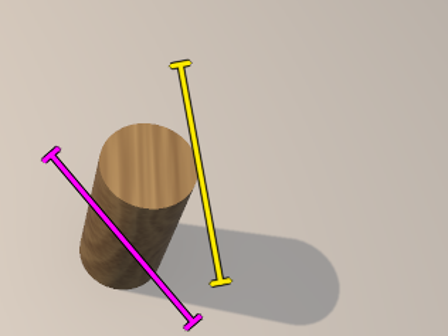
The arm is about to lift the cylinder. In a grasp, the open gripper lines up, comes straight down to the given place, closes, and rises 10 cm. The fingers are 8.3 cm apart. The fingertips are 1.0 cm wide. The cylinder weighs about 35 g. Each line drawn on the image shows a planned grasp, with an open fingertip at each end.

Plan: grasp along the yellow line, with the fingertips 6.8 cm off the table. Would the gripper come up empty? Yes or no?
Yes
